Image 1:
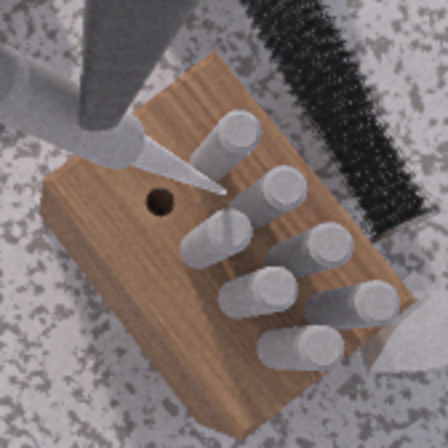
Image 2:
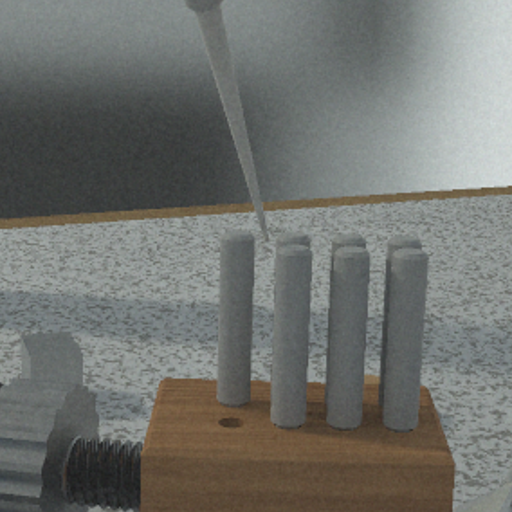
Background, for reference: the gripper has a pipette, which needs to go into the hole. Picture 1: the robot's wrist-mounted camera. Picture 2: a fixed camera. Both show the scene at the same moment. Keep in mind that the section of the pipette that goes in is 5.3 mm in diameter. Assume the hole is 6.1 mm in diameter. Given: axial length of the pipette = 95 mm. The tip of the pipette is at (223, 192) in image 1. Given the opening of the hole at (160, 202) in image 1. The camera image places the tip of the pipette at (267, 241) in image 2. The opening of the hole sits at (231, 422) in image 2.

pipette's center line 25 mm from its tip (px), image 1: (182, 172)
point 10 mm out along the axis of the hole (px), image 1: (165, 195)
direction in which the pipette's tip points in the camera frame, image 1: [0.40, 0.18, 0.90]
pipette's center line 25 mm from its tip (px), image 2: (241, 140)
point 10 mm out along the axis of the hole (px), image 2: (232, 380)
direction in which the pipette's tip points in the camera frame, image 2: [0.21, 0.81, 0.54]
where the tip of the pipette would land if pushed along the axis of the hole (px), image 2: (261, 418)
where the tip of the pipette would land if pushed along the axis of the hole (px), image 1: (192, 218)
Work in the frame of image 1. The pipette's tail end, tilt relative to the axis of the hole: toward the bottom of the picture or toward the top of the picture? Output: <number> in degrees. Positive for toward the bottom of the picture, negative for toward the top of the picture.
0
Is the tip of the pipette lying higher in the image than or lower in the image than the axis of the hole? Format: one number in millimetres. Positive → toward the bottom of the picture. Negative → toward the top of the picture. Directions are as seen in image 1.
3.4
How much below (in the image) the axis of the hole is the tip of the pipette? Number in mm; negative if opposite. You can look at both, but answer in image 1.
3.4
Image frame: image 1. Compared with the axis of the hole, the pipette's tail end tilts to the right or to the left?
left
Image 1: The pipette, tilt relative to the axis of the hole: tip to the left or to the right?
right
